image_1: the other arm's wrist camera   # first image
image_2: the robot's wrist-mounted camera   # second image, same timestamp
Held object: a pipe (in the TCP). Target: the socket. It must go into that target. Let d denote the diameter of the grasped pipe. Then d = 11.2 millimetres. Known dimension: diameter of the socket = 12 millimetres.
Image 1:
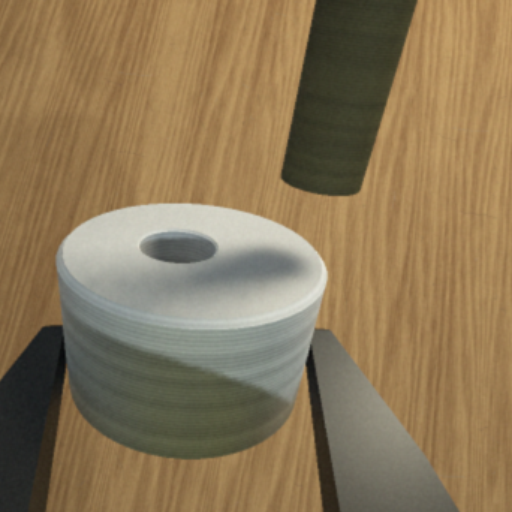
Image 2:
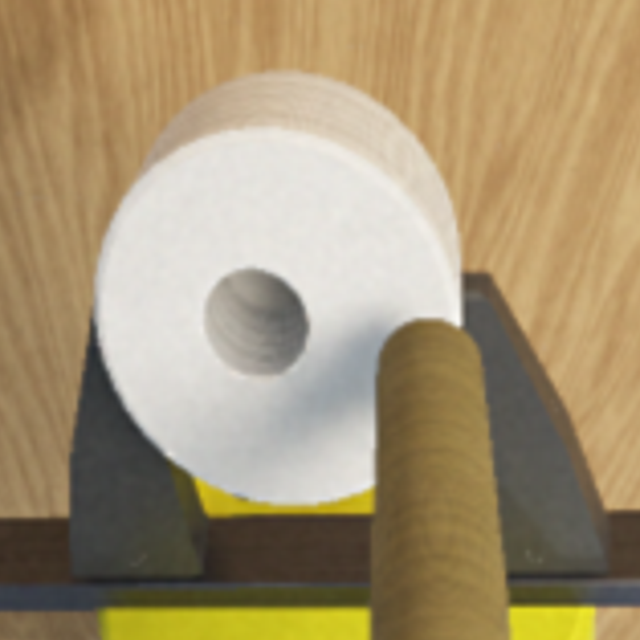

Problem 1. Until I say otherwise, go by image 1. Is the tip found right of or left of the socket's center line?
Right
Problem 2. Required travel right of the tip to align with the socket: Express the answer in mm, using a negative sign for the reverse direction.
-19
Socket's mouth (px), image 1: (177, 244)
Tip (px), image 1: (320, 182)
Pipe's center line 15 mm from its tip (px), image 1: (351, 58)
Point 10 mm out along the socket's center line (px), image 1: (181, 179)
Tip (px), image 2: (429, 371)
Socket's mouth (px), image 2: (255, 325)
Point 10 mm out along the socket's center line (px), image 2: (245, 361)
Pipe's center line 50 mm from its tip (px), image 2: (439, 626)
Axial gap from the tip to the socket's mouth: 11 mm
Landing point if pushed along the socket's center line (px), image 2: (430, 330)
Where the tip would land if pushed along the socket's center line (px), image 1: (303, 256)
